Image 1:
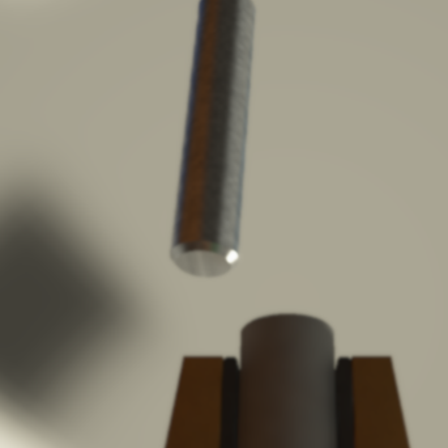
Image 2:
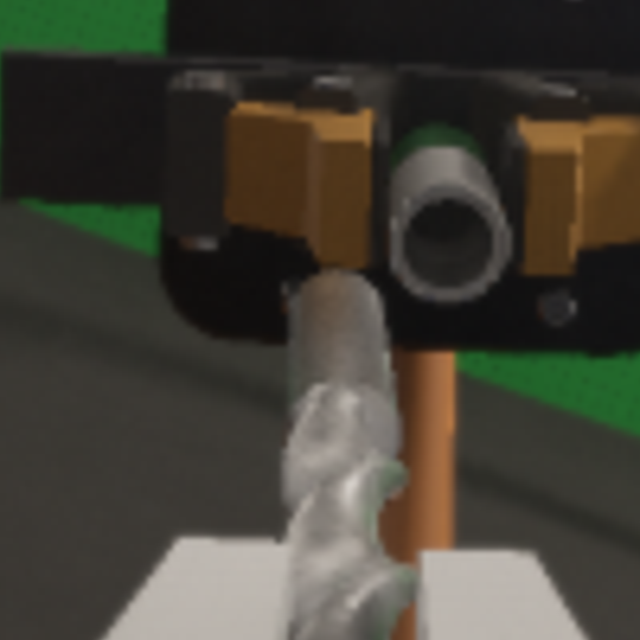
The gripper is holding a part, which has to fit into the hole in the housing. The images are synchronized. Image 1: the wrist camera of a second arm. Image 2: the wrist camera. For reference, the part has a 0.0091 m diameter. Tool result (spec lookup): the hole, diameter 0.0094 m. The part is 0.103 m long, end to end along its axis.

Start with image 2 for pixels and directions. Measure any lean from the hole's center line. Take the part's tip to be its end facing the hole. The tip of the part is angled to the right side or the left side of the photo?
It is angled to the left side.

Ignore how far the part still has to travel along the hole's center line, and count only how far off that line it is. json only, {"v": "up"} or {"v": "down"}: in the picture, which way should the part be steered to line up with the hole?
{"v": "up"}

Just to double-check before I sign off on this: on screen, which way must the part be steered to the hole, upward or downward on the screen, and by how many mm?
Upward, 5.7 mm

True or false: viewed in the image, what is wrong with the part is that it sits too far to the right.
False
